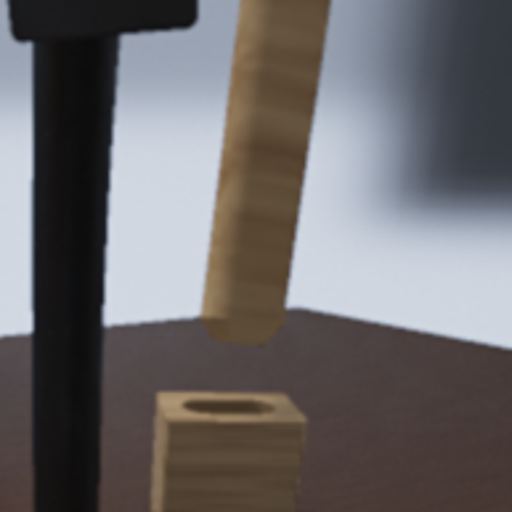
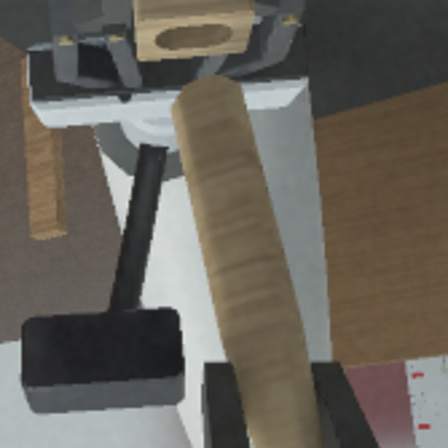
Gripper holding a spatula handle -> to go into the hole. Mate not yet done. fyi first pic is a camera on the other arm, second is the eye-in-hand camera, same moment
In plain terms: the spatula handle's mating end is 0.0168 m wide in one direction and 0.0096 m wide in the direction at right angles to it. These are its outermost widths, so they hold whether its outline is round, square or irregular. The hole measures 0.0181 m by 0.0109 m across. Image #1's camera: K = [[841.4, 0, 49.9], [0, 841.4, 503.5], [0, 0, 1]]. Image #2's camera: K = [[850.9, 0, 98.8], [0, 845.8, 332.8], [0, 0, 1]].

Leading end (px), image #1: (238, 343)
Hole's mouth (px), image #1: (228, 406)
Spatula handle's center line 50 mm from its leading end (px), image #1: (277, 58)
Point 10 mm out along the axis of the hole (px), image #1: (233, 355)
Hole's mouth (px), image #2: (193, 37)
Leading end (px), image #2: (202, 85)
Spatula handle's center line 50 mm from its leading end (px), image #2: (249, 281)
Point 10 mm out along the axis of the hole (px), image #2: (197, 77)
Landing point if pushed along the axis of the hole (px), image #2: (197, 36)
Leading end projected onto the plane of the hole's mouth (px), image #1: (232, 405)

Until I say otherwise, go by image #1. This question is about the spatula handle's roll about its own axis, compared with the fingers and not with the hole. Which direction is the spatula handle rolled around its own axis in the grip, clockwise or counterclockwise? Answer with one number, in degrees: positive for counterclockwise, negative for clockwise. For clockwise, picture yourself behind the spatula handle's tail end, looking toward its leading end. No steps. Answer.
24

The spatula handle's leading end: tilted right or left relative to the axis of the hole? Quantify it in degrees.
Left, 3°

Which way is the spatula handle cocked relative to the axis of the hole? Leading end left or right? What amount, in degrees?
Left, 3°

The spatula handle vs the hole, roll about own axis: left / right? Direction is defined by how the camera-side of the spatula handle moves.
Right

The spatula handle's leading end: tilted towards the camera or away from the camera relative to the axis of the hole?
Towards

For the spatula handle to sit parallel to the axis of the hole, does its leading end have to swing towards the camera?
No
